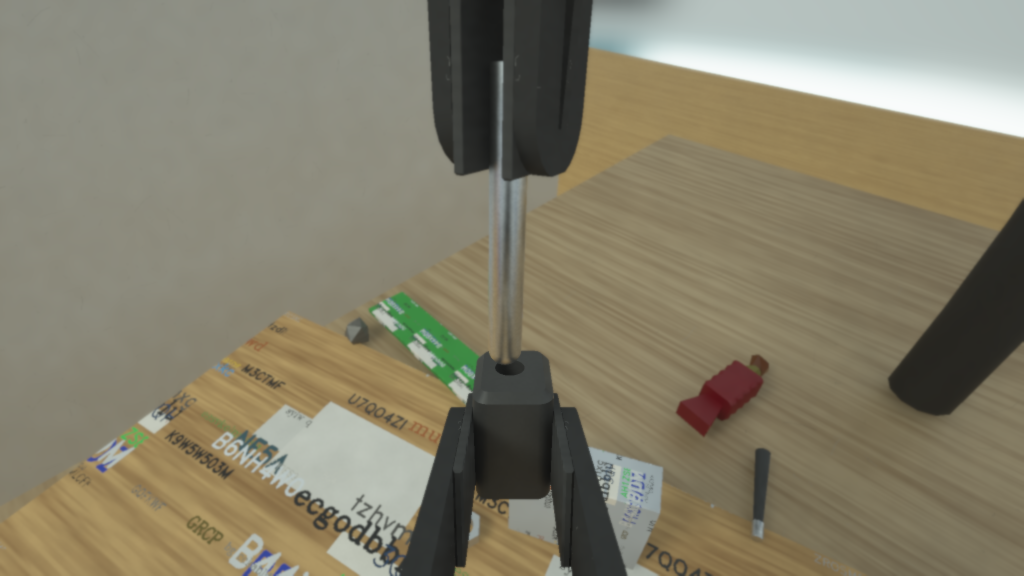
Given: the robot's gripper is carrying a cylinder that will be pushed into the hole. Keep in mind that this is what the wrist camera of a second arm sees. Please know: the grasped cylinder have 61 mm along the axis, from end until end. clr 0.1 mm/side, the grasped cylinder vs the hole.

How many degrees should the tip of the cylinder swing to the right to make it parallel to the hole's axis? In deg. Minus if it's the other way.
1
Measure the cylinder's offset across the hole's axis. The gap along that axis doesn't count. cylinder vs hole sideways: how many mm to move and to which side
1.2 mm, right
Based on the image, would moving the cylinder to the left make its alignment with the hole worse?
Yes
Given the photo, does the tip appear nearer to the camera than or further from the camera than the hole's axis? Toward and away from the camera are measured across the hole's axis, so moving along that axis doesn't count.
nearer
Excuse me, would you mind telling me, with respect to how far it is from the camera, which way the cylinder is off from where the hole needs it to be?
Too near the camera
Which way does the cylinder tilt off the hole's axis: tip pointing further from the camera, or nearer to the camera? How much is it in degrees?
1 deg further
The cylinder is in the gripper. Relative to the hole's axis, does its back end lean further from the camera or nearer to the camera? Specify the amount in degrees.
1 deg nearer
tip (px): (504, 362)
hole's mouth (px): (509, 367)
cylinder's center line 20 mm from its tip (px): (506, 279)
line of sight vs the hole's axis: 58 deg
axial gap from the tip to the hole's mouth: 9.3 mm
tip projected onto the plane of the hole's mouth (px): (505, 396)
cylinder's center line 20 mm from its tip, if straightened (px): (504, 279)
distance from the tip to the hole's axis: 12.8 mm
